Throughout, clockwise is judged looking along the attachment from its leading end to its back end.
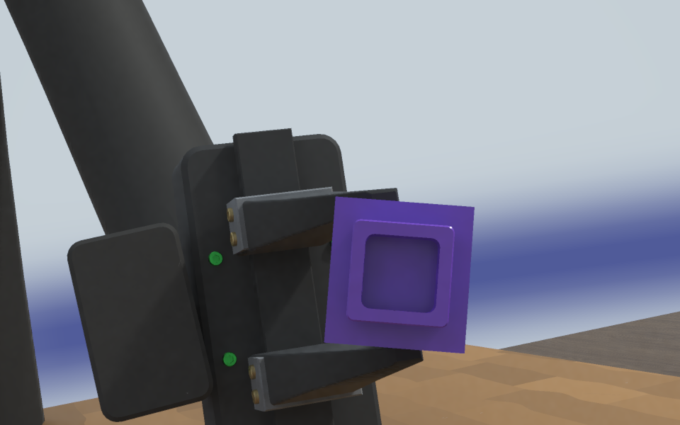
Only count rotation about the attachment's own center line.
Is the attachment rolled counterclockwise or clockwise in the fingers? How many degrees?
13° clockwise
